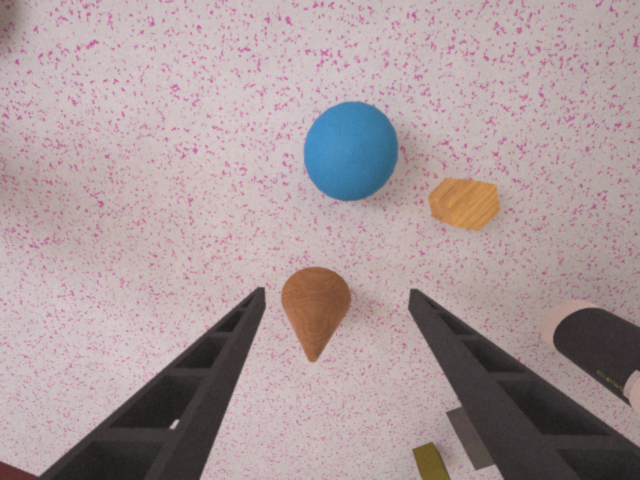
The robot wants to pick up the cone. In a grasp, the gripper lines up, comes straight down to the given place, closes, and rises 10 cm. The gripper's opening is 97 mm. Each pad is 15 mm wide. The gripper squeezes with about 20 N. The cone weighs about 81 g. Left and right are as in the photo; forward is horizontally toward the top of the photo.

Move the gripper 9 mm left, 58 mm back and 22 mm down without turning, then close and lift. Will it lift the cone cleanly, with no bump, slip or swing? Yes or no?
Yes

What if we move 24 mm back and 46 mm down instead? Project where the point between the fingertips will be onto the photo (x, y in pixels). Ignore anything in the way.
(333, 295)

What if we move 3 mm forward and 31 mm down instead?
(334, 274)

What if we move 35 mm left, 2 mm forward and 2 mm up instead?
(284, 296)

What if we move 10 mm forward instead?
(337, 285)
